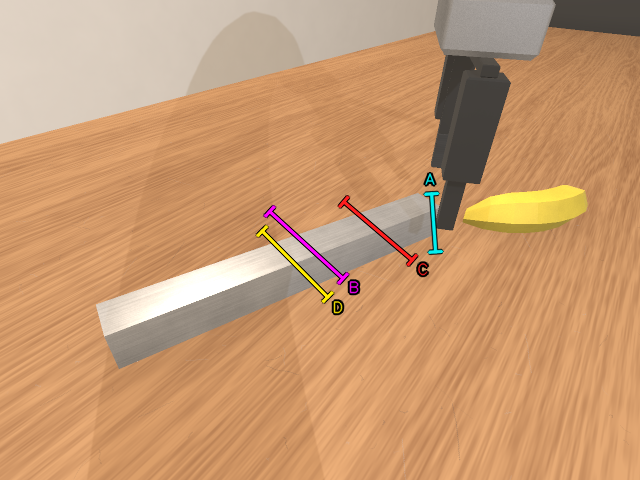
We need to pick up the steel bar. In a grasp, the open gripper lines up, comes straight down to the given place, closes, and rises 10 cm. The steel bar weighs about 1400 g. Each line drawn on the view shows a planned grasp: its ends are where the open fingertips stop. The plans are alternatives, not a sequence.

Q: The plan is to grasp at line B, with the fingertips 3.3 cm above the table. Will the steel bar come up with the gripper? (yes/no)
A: no

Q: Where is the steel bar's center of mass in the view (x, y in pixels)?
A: (300, 262)

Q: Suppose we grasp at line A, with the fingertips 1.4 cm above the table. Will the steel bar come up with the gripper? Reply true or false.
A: false

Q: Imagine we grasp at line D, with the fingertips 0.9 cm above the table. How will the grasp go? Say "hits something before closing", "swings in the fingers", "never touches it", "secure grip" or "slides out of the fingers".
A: secure grip
